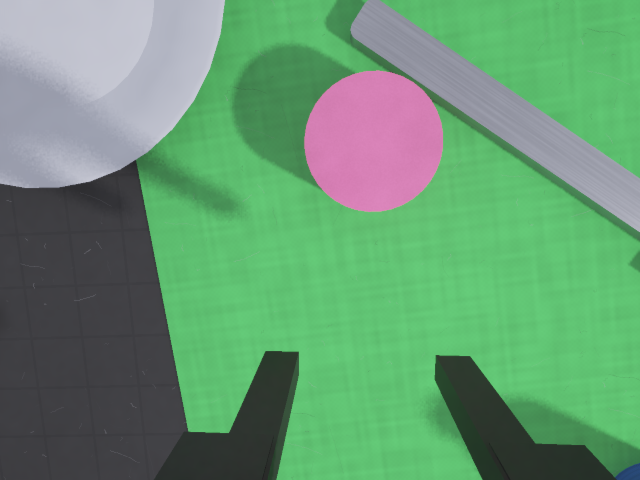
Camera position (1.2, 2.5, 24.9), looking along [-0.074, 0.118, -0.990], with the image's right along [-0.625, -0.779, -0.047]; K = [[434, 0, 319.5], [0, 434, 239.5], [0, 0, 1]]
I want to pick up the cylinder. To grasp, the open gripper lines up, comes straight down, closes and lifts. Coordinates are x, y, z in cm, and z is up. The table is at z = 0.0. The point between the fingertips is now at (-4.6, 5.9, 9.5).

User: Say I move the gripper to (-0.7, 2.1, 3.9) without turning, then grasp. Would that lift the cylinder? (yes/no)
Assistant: no

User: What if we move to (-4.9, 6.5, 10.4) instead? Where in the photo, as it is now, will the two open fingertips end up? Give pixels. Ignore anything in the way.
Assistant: (288, 387) and (431, 392)

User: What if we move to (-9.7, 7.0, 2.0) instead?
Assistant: (353, 387) and (444, 389)
